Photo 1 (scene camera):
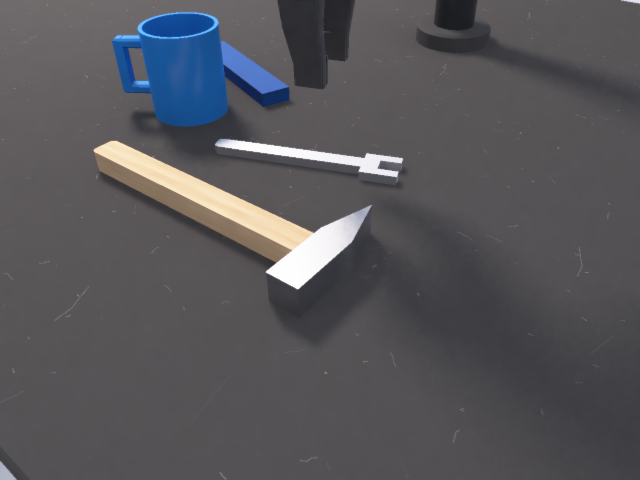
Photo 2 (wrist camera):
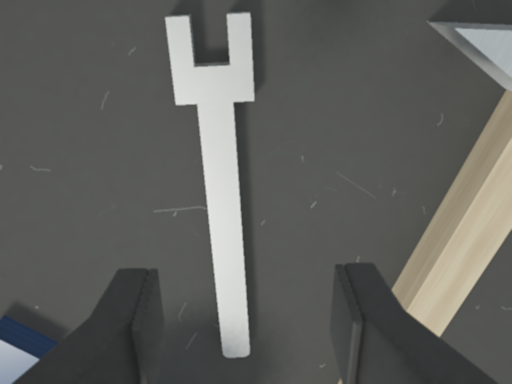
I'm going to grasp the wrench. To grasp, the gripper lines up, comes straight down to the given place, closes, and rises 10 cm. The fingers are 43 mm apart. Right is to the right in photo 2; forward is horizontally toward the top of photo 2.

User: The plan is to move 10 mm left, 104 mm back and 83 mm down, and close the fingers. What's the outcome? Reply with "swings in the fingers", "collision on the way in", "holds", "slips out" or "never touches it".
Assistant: holds

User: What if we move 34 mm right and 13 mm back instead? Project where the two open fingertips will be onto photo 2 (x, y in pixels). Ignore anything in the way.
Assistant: (292, 339) and (451, 335)

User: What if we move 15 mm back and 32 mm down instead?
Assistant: (181, 275) and (311, 271)
